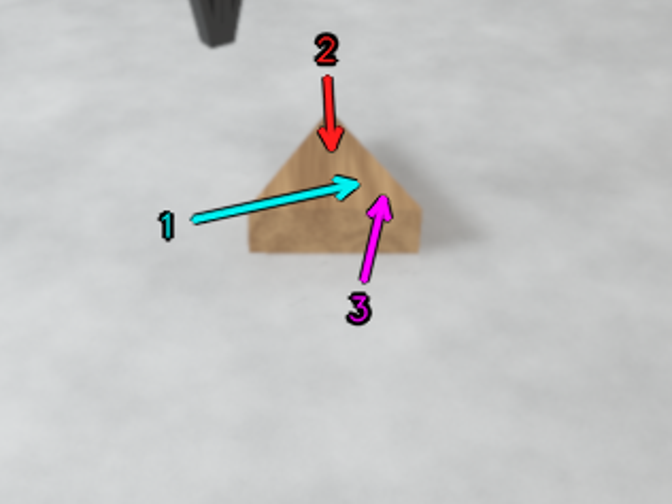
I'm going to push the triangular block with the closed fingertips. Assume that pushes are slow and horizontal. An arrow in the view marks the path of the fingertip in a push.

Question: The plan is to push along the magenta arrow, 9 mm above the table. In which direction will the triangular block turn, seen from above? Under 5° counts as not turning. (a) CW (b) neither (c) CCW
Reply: c
